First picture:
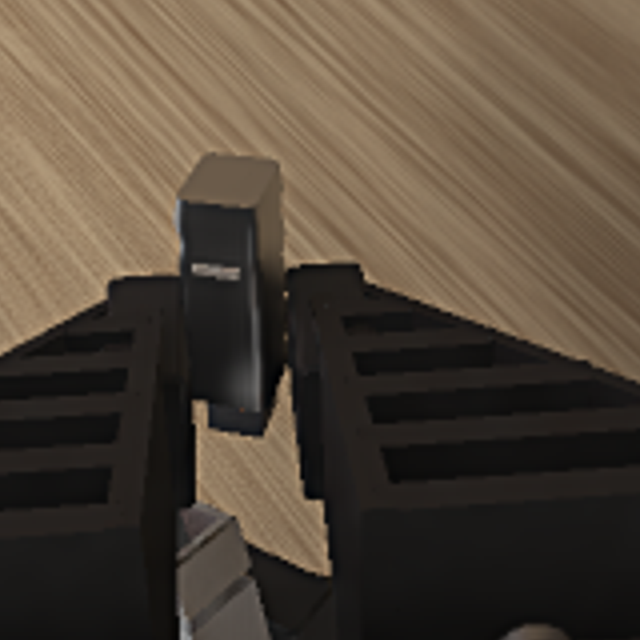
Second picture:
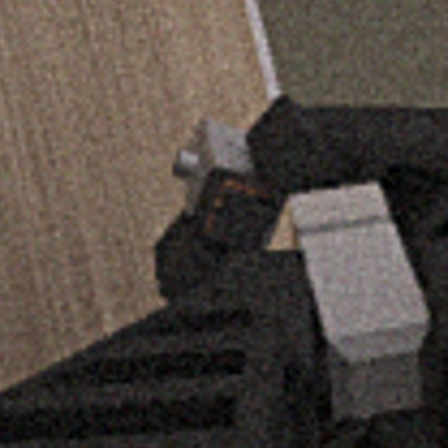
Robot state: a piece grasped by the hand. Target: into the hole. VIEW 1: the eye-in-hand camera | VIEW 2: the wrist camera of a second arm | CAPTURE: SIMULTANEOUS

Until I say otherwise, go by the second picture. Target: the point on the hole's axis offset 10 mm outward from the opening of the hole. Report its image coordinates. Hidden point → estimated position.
x=320, y=177

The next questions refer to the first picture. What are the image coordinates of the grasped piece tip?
x=243, y=416

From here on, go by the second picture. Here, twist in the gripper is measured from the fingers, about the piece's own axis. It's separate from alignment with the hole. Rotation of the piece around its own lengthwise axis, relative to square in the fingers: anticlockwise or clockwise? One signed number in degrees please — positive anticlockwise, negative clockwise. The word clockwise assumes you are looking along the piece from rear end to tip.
-19.5

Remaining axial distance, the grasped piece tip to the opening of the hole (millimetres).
8.9 mm

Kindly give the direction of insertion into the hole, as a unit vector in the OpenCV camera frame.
[0.18, 0.43, -0.88]

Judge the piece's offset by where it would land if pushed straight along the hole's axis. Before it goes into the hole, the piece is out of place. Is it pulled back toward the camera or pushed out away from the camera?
Pushed out

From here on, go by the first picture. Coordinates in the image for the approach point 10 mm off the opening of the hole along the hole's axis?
x=152, y=444

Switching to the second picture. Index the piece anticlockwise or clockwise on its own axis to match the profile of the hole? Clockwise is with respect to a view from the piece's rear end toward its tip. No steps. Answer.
Clockwise

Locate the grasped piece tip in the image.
x=243, y=224

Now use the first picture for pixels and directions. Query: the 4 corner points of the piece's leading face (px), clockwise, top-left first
x=225, y=393, x=278, y=402, x=263, y=439, x=208, y=430

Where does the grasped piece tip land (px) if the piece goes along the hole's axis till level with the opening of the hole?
x=262, y=488

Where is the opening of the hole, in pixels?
x=175, y=527

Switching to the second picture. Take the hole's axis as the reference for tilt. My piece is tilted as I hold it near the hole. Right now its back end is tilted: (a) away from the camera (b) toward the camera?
a

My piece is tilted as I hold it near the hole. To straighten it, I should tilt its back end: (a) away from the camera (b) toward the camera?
b

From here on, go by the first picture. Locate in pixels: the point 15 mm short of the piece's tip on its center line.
x=236, y=296

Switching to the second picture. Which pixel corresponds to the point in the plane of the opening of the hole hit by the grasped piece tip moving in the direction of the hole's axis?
x=252, y=269

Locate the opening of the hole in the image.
x=335, y=225

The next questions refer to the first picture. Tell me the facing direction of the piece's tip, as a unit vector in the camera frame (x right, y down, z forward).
[0.05, 0.90, 0.43]

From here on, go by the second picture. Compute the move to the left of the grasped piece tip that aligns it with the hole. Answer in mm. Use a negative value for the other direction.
-9.6
